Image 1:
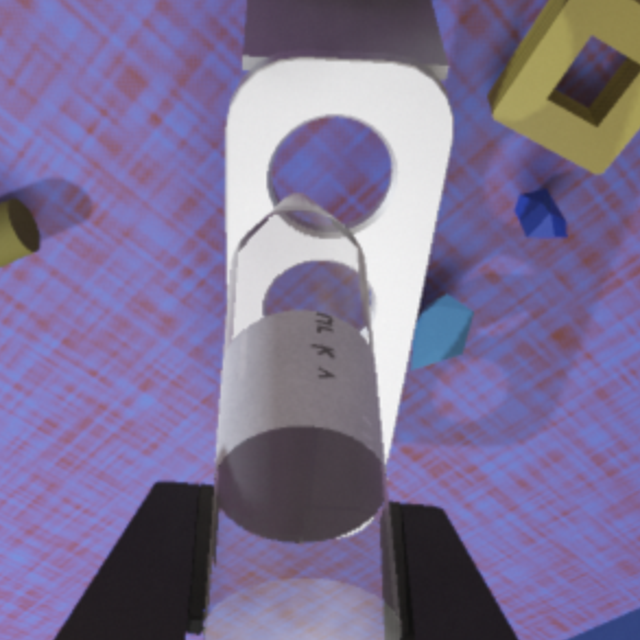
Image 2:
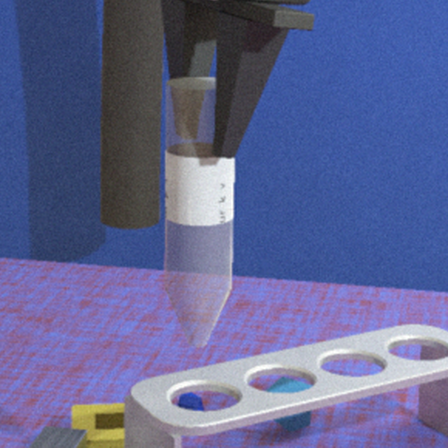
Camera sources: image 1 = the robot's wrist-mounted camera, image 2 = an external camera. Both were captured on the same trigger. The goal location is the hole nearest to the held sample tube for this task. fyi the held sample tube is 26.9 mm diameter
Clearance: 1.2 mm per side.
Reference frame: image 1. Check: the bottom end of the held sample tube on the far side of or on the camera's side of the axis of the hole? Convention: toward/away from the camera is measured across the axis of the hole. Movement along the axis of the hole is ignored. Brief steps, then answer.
Image 1: tip at (297, 207), hole at (331, 180)
Image 2: tip at (197, 344), hole at (204, 395)
Let g be the gap along the axis, d the offset away from image 1's camera, and s the offset to the right in image 1
s ≈ -8.0 mm
In image 1 it looks 4.6 mm out along the axis: 0.48 g + 0.87 d + 0.03 s = 4.6
In image 2 it looks 20.1 mm out along the axis: 0.92 g + 0.23 d + 0.33 s = 20.1
Solving: g = 27.1 mm, d = -9.4 mm
Answer: Camera's side
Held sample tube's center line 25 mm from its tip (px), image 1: (298, 276)
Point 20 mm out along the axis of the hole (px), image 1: (334, 226)
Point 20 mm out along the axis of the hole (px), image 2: (205, 349)
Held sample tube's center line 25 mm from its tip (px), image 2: (198, 285)
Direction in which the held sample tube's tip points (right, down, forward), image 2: [-0.02, 0.98, 0.18]
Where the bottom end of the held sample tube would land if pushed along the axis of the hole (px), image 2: (196, 407)
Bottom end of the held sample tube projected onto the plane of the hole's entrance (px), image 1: (297, 143)
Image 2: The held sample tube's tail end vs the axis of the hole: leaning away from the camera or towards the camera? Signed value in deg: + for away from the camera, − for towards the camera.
0
